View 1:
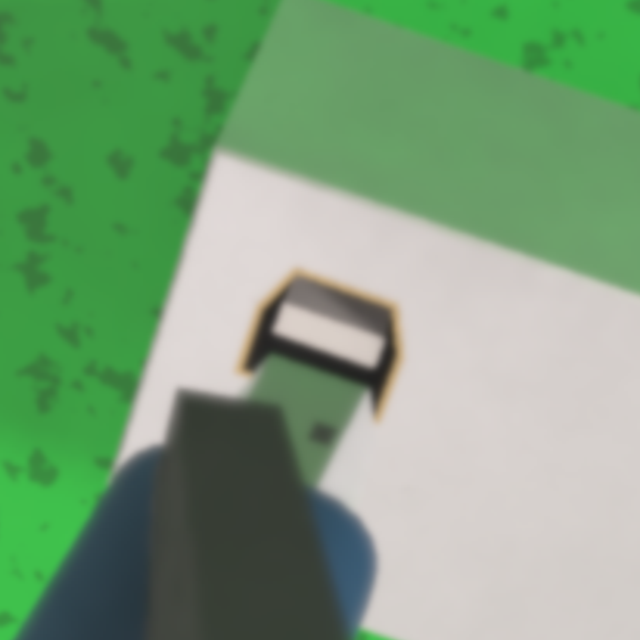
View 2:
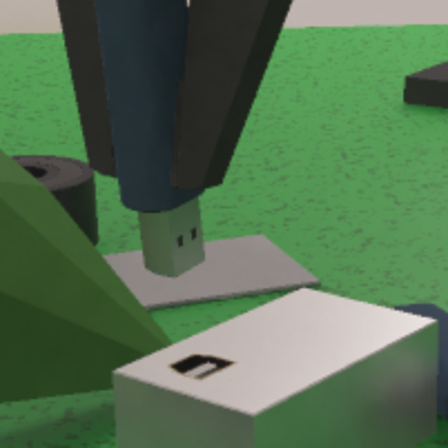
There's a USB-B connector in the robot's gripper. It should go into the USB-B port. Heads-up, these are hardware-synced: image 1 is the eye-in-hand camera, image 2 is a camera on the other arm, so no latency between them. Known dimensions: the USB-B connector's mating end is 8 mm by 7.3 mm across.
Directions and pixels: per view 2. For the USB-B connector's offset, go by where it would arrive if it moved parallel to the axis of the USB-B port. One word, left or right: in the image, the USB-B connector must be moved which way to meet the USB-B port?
right
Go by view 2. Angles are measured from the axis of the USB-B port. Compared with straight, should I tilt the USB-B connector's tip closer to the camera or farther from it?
Closer to the camera.
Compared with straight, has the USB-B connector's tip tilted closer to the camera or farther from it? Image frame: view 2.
Farther from the camera.
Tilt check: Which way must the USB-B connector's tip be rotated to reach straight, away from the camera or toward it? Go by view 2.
The tip must be rotated 4° toward the camera.
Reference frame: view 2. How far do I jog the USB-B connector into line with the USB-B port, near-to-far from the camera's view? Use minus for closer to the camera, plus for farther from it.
-3.9 mm
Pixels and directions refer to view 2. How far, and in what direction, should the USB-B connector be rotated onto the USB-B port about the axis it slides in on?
4 degrees clockwise
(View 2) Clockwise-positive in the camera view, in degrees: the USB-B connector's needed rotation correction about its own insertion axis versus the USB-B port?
4°
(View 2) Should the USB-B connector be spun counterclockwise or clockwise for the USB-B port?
Clockwise
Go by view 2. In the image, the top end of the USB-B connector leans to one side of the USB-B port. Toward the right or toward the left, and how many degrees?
Toward the left, 4°
